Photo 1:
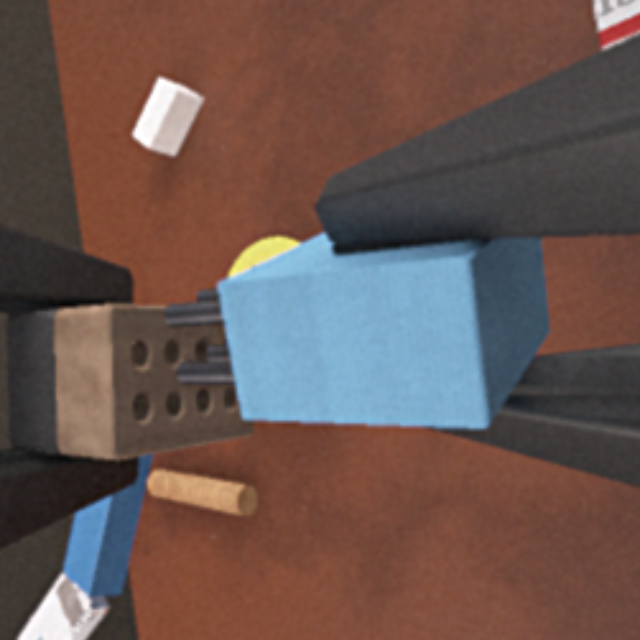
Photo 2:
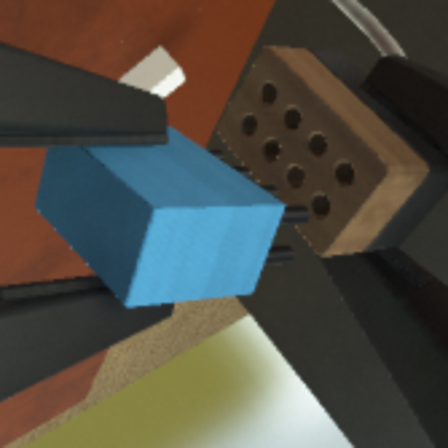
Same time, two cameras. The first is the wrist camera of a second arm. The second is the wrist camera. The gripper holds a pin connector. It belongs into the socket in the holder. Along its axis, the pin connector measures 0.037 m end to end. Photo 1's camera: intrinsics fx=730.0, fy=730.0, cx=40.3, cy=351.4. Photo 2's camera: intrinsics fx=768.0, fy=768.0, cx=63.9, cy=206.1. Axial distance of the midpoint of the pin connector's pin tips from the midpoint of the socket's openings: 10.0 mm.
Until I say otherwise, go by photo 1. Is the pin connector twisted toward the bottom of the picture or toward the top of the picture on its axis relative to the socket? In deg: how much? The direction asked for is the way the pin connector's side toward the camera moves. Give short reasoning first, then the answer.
Across its leading end, its midline runs from (214, 284) to (228, 356)
Matched to the socket, that would run from (220, 283) to (222, 357)
So it's rolled about 16° toward the bottom of the picture
Answer: down, 16°
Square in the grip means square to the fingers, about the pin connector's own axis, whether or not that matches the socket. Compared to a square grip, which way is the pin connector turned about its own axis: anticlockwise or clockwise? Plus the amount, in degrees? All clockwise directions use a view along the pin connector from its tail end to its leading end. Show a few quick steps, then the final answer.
Across its leading end, its midline runs from (214, 284) to (228, 356)
Square in the fingers, that would run from (206, 292) to (235, 347)
So it's rolled about 28° clockwise
Answer: clockwise, 28°
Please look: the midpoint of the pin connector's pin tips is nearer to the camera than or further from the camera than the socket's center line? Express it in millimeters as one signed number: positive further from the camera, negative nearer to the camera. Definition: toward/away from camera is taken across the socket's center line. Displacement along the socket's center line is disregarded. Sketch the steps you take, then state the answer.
Photo 1: leading end at (221, 320), socket at (190, 377)
Photo 2: leading end at (251, 203), socket at (292, 147)
Let g be the gap along the axis, d the offset away from photo 1's camera, and s the offset downward in photo 1
s ≈ -8.5 mm
In photo 1 it looks 4.5 mm out along the axis: 0.82 g + 0.58 d + 0.03 s = 4.5
In photo 2 it looks 10.3 mm across the axis (down is positive): -0.65 d - 0.76 s = 10.3
Solving: g = 10.0 mm, d = -5.9 mm
Answer: -5.9
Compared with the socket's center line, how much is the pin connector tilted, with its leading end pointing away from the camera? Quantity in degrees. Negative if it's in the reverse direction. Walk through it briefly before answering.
If it were straight, the pin connector would be seen about 57° from end-on
It's seen about 60° from end-on
Its tail end leans 60 - 57 = 3° further from the camera, so its leading end points nearer to the camera
Answer: -3
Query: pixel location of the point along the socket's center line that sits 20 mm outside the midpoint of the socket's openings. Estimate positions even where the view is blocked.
(308, 377)
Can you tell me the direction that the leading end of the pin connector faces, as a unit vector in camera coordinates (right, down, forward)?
[-0.71, 0.03, 0.70]
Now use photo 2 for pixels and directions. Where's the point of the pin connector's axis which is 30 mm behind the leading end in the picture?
(119, 207)
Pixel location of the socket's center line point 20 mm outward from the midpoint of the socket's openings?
(215, 148)
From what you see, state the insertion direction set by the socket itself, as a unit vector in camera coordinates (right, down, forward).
[0.84, -0.05, 0.53]
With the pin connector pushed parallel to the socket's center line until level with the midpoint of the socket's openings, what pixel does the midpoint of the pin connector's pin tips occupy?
(287, 201)
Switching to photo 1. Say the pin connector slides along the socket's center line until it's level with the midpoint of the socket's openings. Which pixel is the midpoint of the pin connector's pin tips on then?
(165, 324)
